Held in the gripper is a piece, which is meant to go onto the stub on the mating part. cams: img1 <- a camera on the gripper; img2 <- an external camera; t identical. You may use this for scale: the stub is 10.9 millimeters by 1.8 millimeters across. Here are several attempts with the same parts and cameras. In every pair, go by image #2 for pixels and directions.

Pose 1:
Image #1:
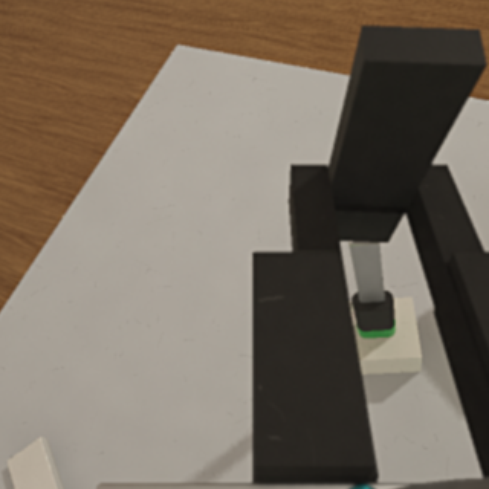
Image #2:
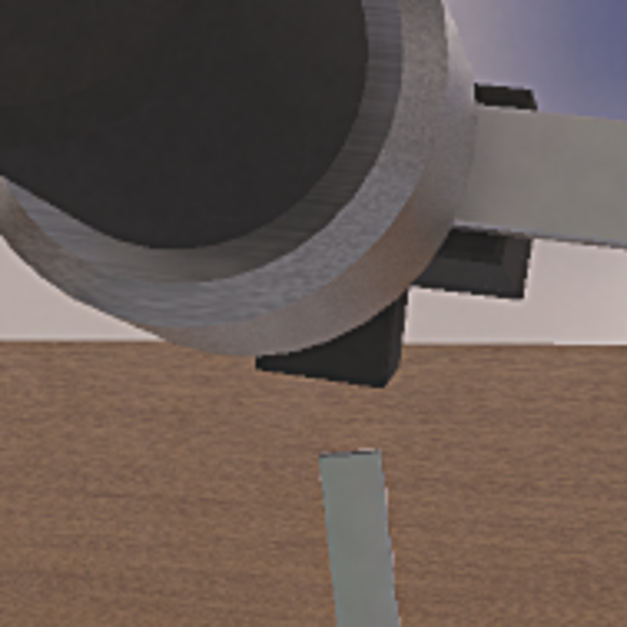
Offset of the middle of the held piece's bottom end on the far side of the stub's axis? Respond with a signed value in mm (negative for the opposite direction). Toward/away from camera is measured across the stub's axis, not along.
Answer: 1
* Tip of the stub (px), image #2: (349, 451)
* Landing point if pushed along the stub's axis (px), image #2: (336, 452)

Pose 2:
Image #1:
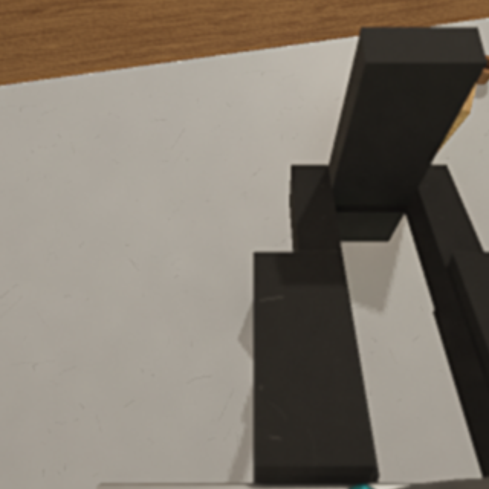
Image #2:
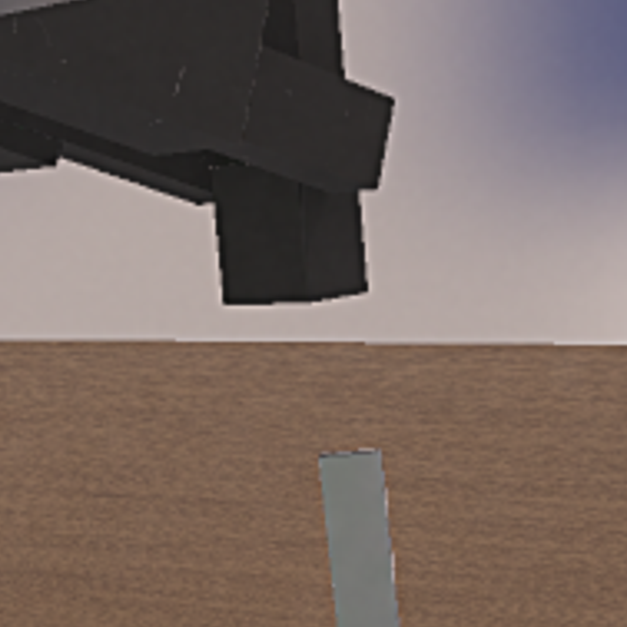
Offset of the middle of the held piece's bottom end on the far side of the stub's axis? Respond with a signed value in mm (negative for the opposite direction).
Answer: -4
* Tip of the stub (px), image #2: (349, 451)
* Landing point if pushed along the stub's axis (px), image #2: (312, 461)
